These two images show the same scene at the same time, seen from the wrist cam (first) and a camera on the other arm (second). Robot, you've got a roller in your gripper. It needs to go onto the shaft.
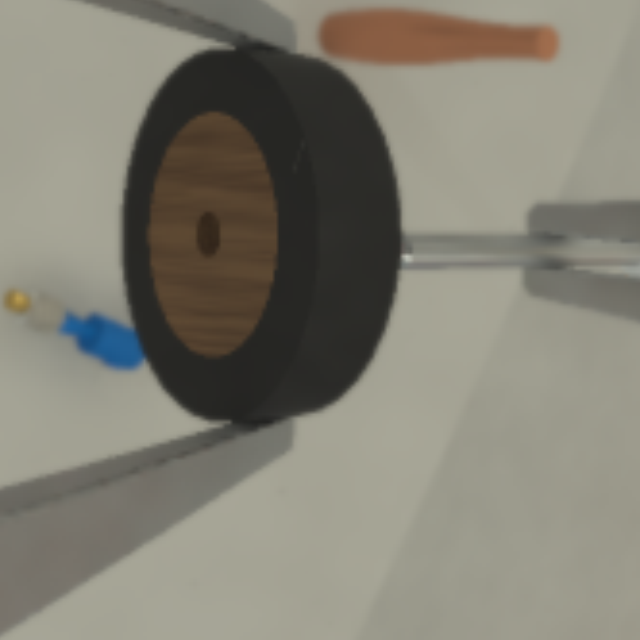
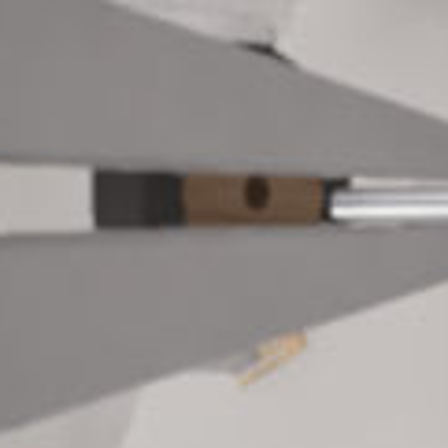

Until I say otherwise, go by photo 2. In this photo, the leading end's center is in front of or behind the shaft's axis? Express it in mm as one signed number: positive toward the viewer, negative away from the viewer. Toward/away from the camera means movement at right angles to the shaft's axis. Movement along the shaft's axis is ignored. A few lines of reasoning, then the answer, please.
Photo 2: leading end at (256, 192), shaft at (339, 204)
Photo 1: leading end at (291, 235), shaft at (396, 251)
Let g be the gap along the axis, d the offset away from photo 2's camera, and s the offset downward in photo 2
s ≈ -2.2 mm
In photo 2 it looks 13.5 mm out along the axis: 0.74 g - 0.67 d - 0.01 s = 13.5
In photo 1 it looks 14.3 mm out along the axis: 0.77 g + 0.63 d + 0.07 s = 14.3
Solving: g = 18.5 mm, d = 0.3 mm
So: -0.3

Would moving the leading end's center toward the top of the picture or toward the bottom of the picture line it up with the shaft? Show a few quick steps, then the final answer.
Leading end at (256, 192), shaft at (339, 204)
Gap along the axis ≈ 18.5 mm
Pushed straight on, it lands at (339, 190)
Its miss has a component of 14.5 px toward the top of the picture
Scale that way ≈ 6.48 px/mm
Offset = 14.5 / 6.48 = 2.2 mm
So: Down
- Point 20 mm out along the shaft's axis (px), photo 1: (281, 251)
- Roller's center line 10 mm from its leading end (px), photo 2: (216, 193)
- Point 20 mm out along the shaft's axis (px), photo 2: (249, 206)
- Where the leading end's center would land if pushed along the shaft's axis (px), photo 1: (396, 235)
